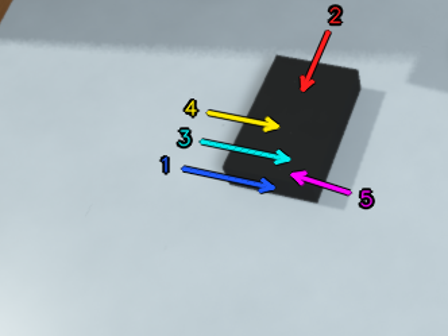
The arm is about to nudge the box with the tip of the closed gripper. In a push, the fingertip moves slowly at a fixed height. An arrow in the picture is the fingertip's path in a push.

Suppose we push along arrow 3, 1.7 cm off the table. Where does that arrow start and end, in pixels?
From (202, 141) to (287, 159)

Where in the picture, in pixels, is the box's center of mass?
(295, 125)

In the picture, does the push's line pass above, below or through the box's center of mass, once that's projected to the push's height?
Below it

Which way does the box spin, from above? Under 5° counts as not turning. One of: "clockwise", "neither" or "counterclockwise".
counterclockwise
